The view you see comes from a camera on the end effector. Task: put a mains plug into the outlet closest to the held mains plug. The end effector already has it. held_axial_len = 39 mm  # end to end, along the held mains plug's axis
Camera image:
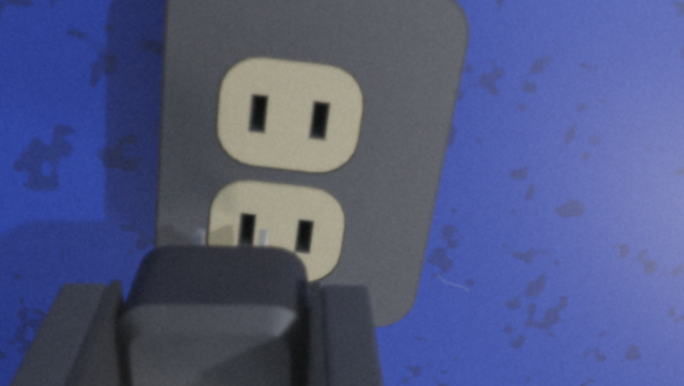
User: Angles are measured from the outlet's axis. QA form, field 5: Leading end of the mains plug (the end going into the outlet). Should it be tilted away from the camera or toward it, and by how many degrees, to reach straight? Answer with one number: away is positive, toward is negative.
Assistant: 2°
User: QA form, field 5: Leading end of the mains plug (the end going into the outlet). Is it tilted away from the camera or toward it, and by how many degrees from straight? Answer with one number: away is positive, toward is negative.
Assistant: -2°
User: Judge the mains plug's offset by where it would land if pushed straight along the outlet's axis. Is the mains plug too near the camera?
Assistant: Yes
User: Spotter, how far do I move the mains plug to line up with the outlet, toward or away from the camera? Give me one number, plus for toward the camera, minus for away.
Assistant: -1.8 mm
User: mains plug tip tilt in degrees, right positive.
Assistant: -2
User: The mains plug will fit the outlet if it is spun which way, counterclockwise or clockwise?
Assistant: clockwise
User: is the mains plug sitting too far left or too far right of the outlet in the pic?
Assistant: too far left
